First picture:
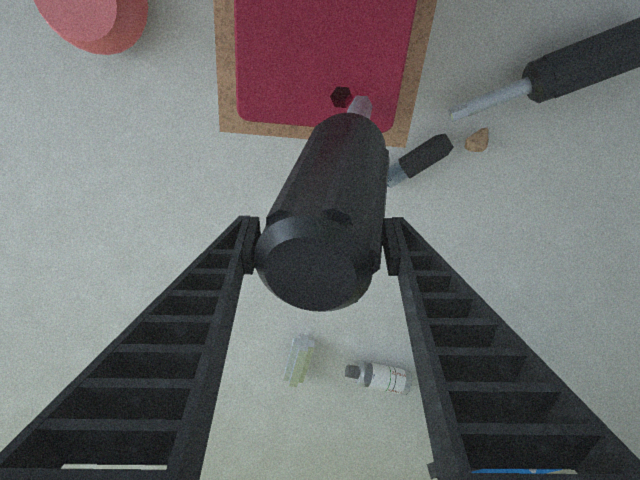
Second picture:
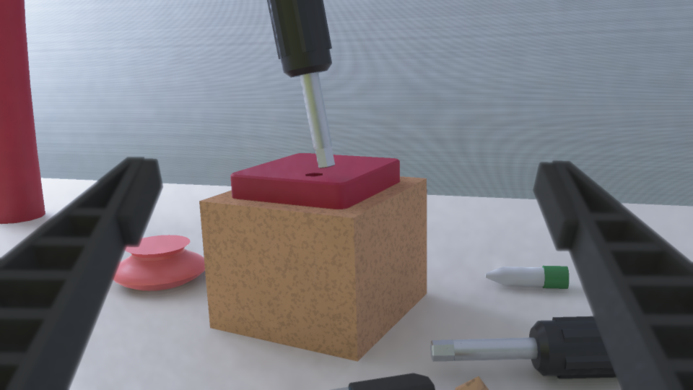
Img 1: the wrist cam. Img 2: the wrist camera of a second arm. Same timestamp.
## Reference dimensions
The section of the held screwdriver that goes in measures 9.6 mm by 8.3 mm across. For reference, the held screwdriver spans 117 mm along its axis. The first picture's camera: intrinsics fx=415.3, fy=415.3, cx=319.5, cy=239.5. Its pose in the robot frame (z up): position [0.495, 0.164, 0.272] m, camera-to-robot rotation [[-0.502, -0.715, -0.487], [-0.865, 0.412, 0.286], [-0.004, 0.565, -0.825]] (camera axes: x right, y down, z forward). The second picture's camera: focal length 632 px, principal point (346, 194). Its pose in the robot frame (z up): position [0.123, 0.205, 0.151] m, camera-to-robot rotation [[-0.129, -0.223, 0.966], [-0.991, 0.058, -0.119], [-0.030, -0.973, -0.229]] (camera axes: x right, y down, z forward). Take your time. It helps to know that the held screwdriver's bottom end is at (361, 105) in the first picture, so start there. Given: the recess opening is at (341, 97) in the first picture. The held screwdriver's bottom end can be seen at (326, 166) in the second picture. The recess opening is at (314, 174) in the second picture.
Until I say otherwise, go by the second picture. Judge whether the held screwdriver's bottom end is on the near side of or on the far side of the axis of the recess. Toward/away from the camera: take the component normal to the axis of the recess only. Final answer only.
near side

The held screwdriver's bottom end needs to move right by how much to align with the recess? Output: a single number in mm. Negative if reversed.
-7

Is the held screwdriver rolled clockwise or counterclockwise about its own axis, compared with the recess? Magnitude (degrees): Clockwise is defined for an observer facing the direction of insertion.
5 deg counterclockwise

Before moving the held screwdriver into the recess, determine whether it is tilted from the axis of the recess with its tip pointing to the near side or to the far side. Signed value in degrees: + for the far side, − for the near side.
-4

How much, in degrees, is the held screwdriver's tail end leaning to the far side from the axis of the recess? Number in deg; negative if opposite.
4

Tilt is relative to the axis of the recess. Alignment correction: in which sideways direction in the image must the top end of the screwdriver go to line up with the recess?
Right

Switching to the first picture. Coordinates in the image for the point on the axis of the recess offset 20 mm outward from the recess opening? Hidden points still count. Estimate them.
(343, 111)

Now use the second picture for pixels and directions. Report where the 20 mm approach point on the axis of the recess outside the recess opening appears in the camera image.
(312, 136)

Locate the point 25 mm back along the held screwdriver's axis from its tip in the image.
(317, 118)

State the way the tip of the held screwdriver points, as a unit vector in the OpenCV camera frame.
[0.18, 0.97, 0.16]

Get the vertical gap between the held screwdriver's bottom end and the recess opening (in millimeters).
5

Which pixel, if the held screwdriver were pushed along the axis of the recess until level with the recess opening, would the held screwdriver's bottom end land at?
(327, 176)

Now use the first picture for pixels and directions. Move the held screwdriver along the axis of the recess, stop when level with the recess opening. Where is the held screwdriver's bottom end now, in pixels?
(360, 102)

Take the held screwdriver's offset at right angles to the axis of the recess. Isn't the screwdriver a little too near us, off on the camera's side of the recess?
No
